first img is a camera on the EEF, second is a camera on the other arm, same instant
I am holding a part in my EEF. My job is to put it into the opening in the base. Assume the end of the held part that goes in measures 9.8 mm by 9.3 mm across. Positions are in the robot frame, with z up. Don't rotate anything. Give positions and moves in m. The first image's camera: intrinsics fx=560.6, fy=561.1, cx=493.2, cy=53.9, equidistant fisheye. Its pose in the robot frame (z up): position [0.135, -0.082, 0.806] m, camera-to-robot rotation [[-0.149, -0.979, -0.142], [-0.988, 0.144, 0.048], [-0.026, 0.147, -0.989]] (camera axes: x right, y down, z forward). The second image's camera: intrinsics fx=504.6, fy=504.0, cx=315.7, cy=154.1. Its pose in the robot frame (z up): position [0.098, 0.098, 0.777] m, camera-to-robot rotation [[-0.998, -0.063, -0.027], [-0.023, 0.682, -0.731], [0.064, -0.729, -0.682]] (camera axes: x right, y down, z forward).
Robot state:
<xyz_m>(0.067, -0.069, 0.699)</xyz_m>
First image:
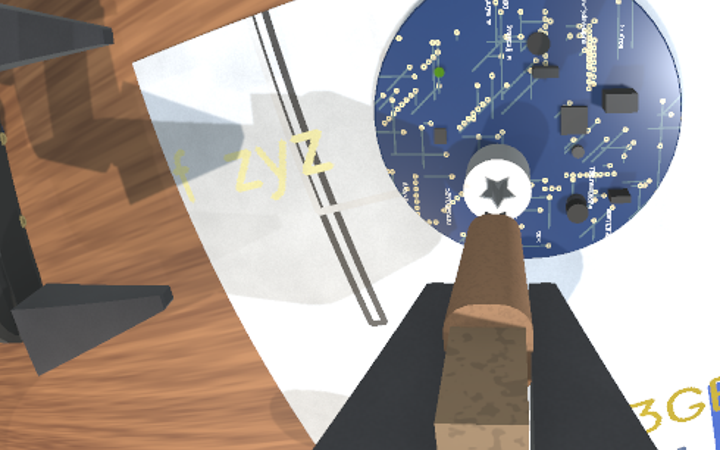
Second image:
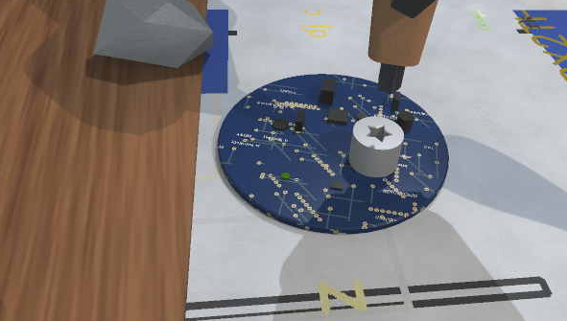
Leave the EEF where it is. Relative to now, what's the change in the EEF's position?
(0.000, 0.000, 0.000)
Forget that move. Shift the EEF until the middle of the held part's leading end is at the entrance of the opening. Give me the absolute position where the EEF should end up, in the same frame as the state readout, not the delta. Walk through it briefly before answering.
Now at (0.067, -0.069, 0.699)
Move by (0.000, 0.000, -0.023)
x: 0.067 + 0.000 = 0.067
y: -0.069 + 0.000 = -0.069
z: 0.699 - 0.023 = 0.676
=> (0.067, -0.069, 0.676)
